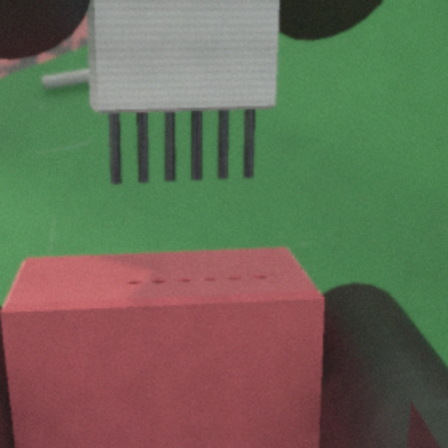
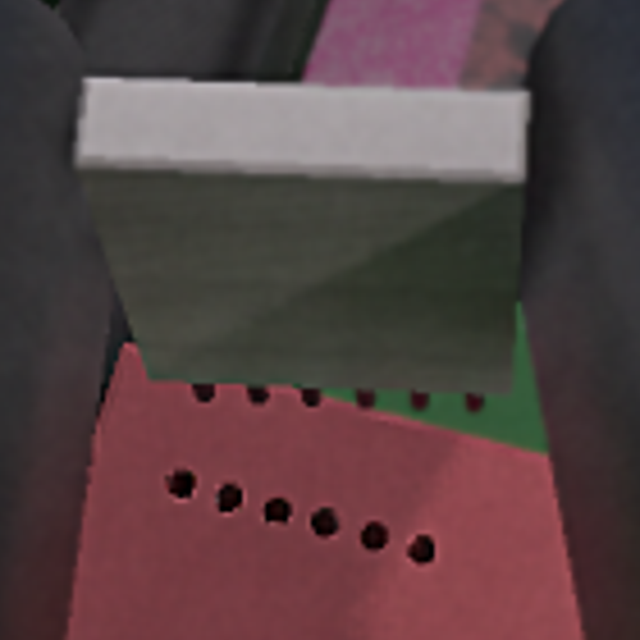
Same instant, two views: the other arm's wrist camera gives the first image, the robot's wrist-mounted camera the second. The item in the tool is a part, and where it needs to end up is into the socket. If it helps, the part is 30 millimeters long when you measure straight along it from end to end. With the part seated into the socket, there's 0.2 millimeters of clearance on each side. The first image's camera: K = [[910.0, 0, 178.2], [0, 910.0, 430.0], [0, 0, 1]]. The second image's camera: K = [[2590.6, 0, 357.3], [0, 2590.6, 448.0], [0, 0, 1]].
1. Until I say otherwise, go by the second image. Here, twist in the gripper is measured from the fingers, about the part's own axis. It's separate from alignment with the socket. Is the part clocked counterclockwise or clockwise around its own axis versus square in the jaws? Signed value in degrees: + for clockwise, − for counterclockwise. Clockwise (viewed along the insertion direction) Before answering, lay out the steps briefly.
Across its tip, its midline runs from (197, 392) to (481, 404)
Square in the fingers, that would run from (197, 404) to (481, 392)
So it's rolled about 5° clockwise
Final answer: 5
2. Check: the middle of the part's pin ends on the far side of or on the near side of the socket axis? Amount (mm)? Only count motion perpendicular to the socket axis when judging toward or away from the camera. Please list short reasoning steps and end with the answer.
The second image: tip at (339, 398), socket at (300, 517)
The first image: tip at (183, 180), socket at (196, 279)
Let g be the gap along the axis, d the offset away from the second image's camera, and s the offset to the right in the second image
s ≈ 2.4 mm
In the second image it looks 5.3 mm out along the axis: 0.27 g + 0.96 d - 0.03 s = 5.3
In the first image it looks 9.1 mm out along the axis: 0.97 g - 0.23 d - 0.11 s = 9.1
Solving: g = 10.3 mm, d = 2.7 mm
Final answer: 2.7 mm to the far side
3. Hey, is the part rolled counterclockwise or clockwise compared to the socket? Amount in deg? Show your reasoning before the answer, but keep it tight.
Across its tip, its midline runs from (197, 392) to (481, 404)
Matched to the socket, that would run from (203, 363) to (476, 434)
So it's rolled about 13° counterclockwise
Final answer: 13° counterclockwise
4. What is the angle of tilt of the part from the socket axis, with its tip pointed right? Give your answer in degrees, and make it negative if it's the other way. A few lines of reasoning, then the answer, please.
Tip at (339, 398)
30 mm back along its center line: (301, 128)
If it were straight, that would be at (321, 135)
The difference has a component of 19.5 px left
At about 27.71 px/mm, that's 19.5 / 27.71 = 0.7 mm
Its rear end leans asin(0.7 / 30) = 1° that way, so its tip points right
Final answer: 1
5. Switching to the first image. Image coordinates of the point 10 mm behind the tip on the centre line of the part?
(183, 63)
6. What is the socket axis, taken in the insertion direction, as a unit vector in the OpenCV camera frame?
[0.03, 0.91, 0.40]
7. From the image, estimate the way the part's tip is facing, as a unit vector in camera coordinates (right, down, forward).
[0.00, 0.91, 0.41]
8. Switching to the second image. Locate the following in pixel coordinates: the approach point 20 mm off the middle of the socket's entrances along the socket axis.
(284, 391)
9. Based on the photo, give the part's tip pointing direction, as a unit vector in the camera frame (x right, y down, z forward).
[0.04, 0.31, 0.95]
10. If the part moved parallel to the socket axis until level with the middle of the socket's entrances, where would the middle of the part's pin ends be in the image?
(343, 462)
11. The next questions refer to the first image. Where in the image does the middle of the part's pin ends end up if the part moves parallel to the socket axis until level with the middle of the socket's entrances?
(186, 288)
